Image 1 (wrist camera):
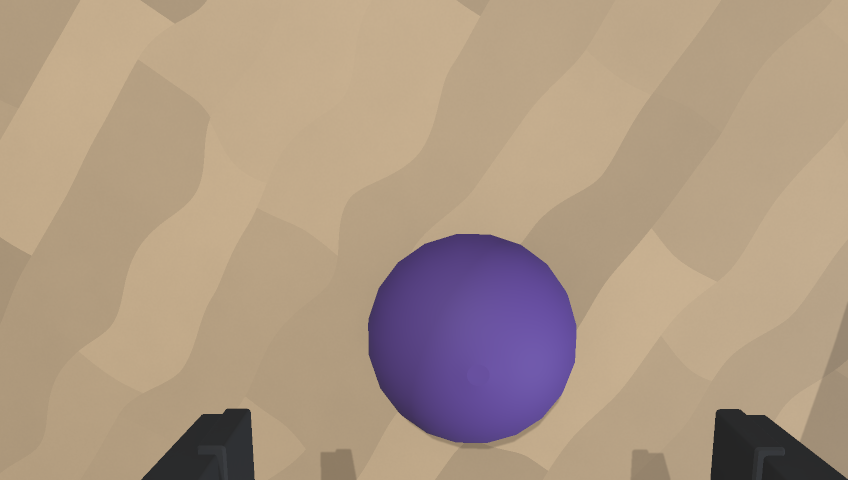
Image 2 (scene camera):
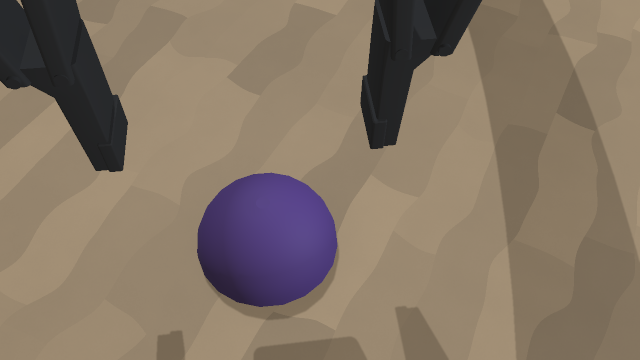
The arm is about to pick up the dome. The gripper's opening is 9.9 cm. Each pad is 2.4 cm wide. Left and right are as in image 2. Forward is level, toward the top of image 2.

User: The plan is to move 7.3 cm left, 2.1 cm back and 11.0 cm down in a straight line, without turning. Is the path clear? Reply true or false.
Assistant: false
